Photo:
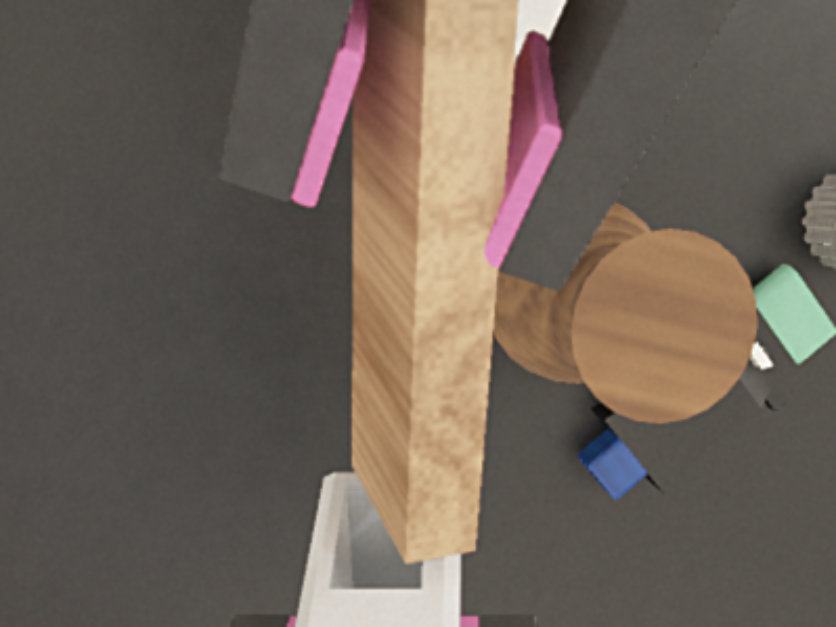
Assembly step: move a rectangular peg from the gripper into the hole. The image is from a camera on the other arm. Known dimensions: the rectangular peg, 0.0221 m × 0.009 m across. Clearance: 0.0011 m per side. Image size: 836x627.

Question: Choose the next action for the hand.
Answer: Swing the rectangular peg's tail end 3 degrees left, pivoting on its tip. Roll it 21 degrees clockwise, as seen from its tail end. Move the rectangular peg 3.9 mm left. Then push it straight in.

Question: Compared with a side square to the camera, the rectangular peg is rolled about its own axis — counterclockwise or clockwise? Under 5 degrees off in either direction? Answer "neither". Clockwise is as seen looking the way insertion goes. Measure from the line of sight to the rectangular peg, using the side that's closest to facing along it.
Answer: Counterclockwise

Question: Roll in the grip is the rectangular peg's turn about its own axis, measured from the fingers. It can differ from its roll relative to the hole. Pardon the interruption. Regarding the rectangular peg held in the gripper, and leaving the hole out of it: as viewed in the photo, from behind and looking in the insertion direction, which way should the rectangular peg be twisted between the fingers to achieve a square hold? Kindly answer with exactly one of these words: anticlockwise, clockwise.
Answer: clockwise

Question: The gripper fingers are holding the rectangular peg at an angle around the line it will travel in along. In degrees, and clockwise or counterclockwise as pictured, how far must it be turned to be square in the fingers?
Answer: 17 degrees, clockwise

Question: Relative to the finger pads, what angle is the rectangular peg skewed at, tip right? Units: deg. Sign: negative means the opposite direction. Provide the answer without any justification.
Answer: 18
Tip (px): (410, 511)
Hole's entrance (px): (381, 532)
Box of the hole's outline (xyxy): [328, 482, 426, 589]
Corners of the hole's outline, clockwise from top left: (345, 482), (426, 482), (421, 589), (328, 589)
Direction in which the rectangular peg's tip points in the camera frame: [-0.06, 0.82, 0.56]
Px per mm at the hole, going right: 7.8
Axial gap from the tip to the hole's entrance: 2.8 mm
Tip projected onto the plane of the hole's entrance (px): (411, 529)
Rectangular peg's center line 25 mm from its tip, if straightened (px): (404, 331)
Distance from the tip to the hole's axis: 3.9 mm
